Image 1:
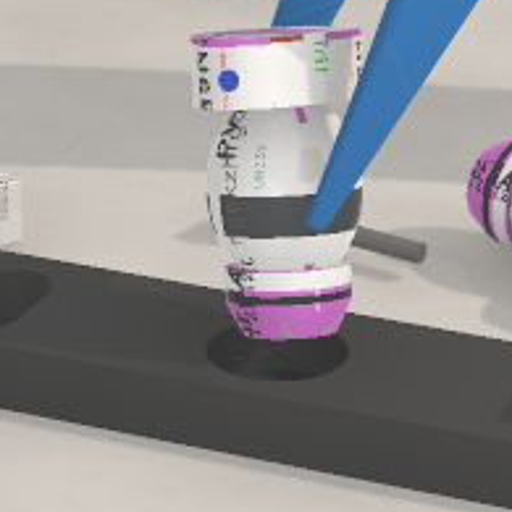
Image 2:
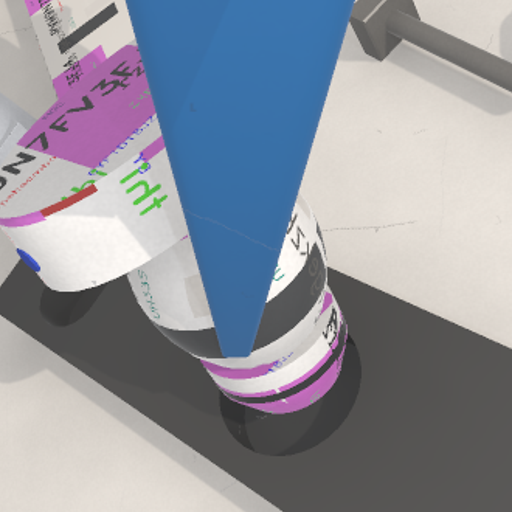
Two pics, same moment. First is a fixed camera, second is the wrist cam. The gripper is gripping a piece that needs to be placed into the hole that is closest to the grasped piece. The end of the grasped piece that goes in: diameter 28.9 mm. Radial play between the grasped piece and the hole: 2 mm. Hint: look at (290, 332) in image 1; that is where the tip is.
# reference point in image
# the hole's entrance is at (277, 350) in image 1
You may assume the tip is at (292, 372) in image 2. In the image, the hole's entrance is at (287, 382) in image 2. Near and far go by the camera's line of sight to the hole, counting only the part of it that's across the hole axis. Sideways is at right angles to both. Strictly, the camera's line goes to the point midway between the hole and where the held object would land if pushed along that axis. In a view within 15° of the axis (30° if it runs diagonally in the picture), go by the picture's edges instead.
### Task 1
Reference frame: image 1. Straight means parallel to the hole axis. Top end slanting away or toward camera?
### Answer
away

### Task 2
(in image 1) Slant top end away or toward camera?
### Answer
toward

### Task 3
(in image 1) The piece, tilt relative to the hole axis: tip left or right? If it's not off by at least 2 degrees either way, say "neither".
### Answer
Right

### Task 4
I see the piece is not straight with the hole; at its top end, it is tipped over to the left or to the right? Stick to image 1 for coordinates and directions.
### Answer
It is tipped to the left.
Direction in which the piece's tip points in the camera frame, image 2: [0.42, 0.64, 0.64]
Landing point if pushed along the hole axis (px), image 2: (300, 380)
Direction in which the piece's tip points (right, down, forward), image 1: [0.04, 0.99, 0.14]

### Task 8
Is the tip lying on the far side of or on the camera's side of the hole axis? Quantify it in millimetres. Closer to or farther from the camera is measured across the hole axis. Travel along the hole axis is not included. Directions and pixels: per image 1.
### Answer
Far side, 0.8 mm

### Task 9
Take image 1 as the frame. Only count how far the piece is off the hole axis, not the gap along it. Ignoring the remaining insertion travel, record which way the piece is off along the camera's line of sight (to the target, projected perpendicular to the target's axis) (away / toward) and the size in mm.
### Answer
Away, 0.8 mm
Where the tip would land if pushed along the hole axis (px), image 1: (290, 349)
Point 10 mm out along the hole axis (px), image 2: (267, 363)

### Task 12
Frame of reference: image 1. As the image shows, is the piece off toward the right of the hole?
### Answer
Yes

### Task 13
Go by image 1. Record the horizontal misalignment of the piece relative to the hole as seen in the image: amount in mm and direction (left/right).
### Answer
3.0 mm right
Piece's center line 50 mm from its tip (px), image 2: (183, 187)
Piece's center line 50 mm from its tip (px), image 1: (281, 114)
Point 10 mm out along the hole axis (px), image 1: (278, 310)
